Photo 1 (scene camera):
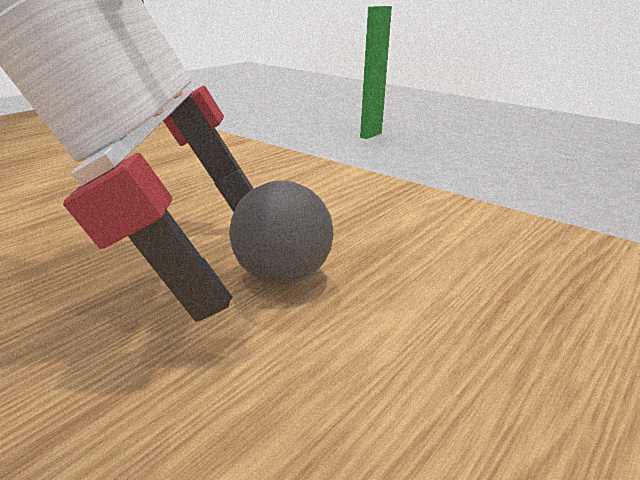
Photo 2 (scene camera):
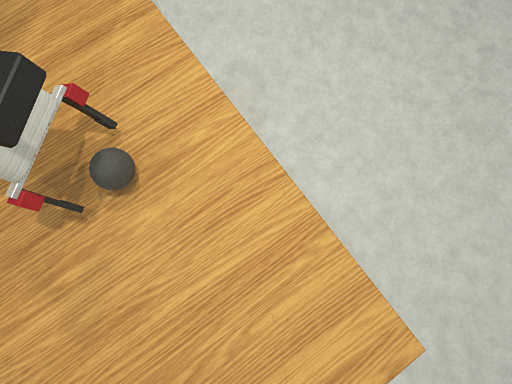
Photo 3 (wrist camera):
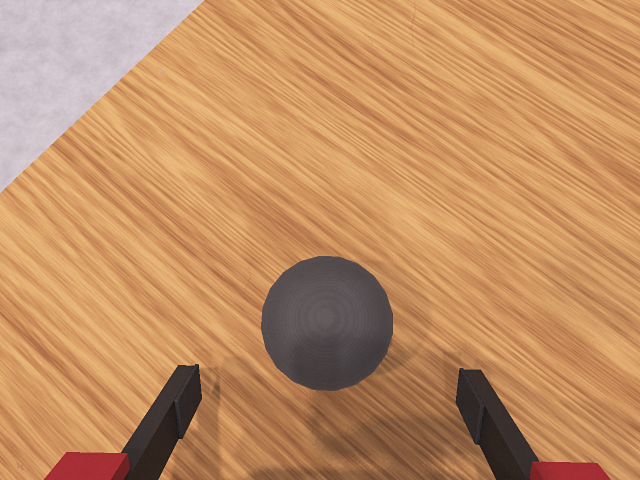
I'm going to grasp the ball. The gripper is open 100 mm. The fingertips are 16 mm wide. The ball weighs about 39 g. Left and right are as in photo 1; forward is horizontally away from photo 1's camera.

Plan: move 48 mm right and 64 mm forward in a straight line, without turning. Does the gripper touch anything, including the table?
Yes
